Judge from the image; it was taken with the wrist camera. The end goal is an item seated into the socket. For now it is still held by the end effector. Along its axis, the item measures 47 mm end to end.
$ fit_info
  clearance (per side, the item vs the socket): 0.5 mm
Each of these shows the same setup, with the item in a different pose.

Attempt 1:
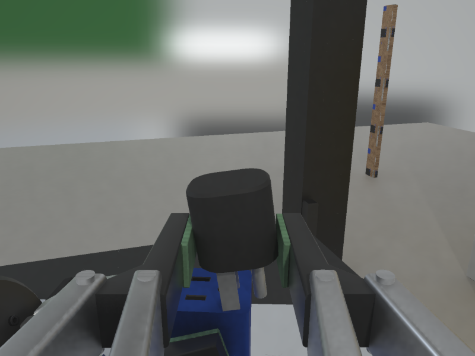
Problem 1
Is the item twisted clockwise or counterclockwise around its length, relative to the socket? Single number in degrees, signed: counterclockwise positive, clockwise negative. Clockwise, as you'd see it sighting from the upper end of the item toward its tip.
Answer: +4

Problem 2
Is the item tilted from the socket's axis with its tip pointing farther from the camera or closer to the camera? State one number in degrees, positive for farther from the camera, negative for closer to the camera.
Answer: 0

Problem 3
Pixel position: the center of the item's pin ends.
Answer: (245, 297)

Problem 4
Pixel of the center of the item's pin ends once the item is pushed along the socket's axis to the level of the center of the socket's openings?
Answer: (245, 303)

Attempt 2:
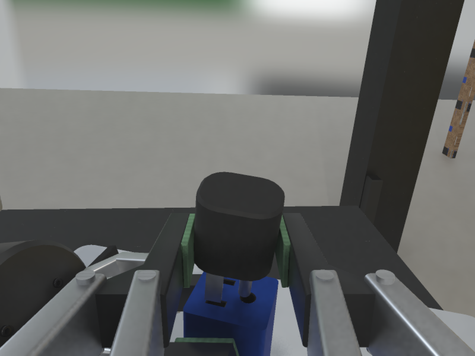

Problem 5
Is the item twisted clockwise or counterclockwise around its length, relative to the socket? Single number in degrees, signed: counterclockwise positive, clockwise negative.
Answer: +6

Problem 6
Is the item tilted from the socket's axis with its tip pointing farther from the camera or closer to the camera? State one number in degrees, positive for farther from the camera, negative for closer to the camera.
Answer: +7

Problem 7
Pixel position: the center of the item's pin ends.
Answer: (229, 290)

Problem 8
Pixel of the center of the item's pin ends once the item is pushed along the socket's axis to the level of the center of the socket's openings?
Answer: (229, 295)

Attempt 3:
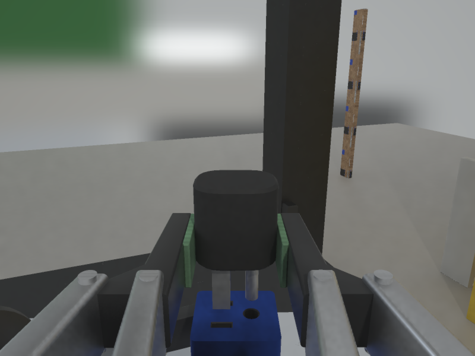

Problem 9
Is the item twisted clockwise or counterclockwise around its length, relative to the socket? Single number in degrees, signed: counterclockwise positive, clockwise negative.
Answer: 0

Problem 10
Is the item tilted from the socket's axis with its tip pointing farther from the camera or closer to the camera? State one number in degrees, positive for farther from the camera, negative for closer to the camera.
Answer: 0

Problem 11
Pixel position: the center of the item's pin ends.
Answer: (235, 297)

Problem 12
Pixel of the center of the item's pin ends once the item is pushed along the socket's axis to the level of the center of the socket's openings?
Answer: (235, 313)
